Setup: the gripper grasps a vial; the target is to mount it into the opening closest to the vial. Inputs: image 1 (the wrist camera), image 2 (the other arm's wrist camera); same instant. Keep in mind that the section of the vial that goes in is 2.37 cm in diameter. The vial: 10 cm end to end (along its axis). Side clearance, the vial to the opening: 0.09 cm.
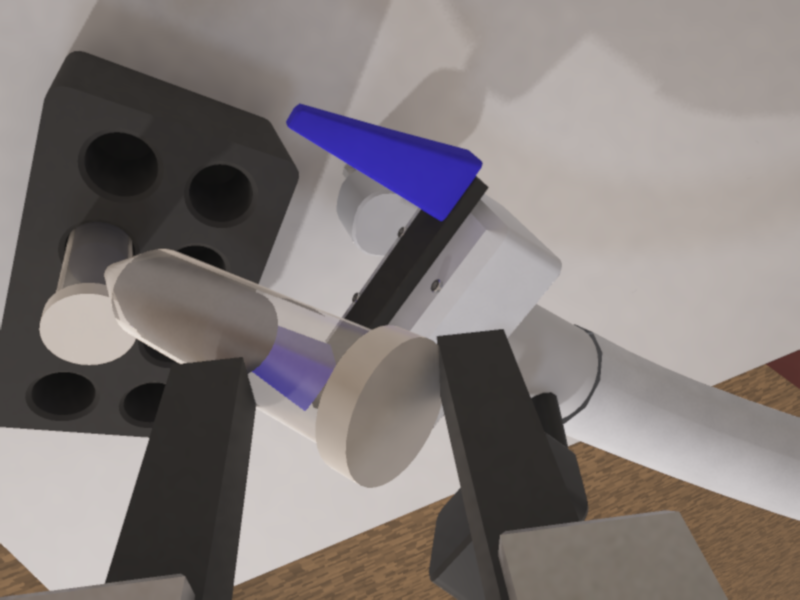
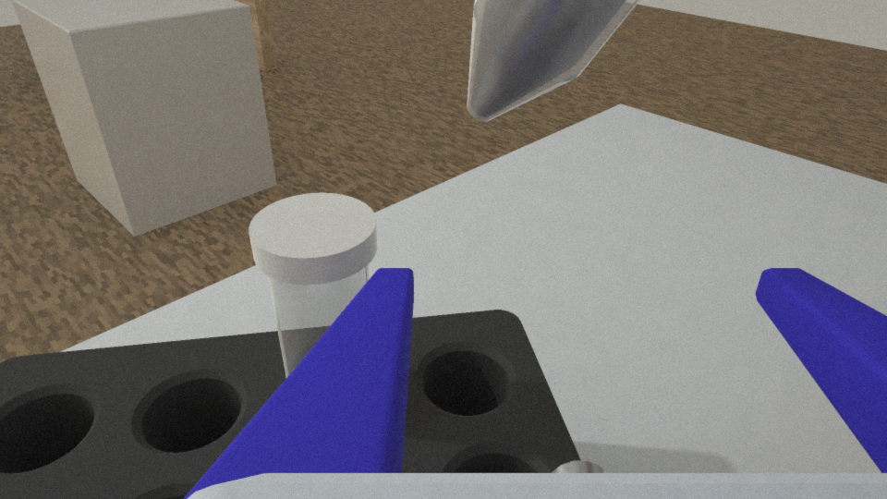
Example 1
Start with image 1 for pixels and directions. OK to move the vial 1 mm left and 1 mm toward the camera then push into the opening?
No. Tilt the vial's rear end 28° left and 16° away from the camera, pivoting on its tip. Then make that move, and slide it straight in.
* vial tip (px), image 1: [115, 273]
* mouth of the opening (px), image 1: [122, 167]
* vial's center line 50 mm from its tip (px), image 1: [228, 328]
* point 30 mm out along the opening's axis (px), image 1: [119, 197]
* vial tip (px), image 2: [479, 110]
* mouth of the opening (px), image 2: [465, 376]
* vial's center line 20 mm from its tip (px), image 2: [527, 38]
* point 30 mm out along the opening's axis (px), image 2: [471, 295]
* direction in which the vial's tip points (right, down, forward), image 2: [-0.40, 0.49, 0.78]
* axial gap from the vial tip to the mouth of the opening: 81 mm
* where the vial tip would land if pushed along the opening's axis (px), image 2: [463, 379]
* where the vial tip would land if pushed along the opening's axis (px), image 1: [124, 170]
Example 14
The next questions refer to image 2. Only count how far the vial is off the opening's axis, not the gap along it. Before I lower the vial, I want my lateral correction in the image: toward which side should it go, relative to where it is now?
The right.
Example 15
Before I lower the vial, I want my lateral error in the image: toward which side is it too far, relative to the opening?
The left.
